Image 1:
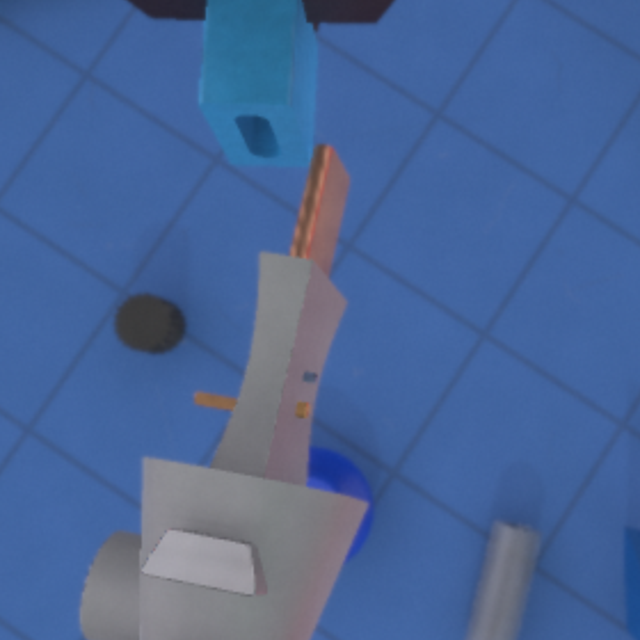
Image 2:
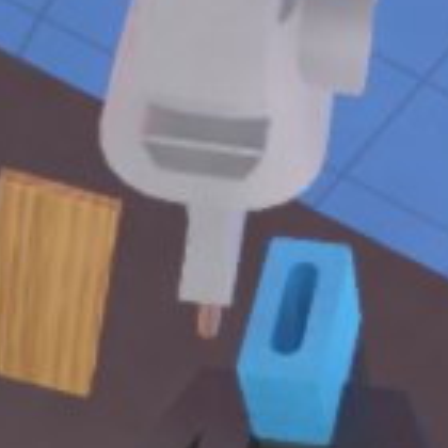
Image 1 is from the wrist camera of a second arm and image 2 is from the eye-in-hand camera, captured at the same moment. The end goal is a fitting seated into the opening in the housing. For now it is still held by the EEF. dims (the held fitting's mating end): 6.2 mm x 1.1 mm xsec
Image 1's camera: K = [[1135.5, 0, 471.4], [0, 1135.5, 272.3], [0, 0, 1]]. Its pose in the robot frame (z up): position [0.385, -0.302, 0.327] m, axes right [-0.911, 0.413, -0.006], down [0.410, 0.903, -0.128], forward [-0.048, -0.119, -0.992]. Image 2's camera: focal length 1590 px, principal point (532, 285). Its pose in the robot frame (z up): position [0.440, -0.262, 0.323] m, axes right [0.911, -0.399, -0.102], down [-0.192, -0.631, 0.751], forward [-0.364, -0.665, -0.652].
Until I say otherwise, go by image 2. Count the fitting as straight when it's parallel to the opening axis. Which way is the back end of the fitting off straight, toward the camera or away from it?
Toward the camera, by 3.5°.

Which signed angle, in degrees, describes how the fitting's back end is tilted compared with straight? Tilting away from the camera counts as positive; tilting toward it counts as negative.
-3.5°

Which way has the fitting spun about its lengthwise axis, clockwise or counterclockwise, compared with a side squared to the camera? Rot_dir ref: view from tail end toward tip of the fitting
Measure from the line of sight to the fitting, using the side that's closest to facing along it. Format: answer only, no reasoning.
Clockwise

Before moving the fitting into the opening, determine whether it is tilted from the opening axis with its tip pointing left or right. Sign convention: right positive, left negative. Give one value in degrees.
-9.0

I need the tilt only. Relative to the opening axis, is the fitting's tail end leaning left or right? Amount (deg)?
Right, 9.0°

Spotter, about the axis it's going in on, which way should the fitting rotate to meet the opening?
Clockwise

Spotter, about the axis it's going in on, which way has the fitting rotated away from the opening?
Counterclockwise
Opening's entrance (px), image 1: (259, 137)
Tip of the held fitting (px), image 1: (333, 162)
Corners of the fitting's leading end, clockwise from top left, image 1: (312, 141), (332, 144), (352, 180), (334, 178)
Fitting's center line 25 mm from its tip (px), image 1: (233, 601)
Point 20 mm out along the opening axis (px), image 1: (237, 477)
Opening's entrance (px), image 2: (295, 307)
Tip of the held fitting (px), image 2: (214, 297)
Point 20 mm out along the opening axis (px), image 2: (253, 96)
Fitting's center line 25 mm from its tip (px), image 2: (223, 21)
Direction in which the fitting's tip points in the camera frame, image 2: [-0.18, 0.54, 0.82]
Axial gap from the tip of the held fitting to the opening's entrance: 2 mm
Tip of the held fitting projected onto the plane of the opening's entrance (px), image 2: (218, 313)
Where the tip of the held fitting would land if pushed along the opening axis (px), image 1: (334, 132)

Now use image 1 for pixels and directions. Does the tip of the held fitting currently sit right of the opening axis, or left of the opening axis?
Right

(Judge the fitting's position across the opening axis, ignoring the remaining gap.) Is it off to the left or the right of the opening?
right
